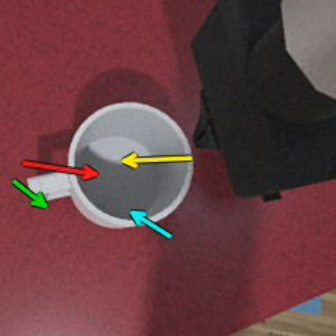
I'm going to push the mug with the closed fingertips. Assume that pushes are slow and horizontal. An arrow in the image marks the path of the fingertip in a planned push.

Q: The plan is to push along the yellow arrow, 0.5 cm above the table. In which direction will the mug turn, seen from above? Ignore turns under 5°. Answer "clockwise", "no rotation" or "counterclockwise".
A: counterclockwise
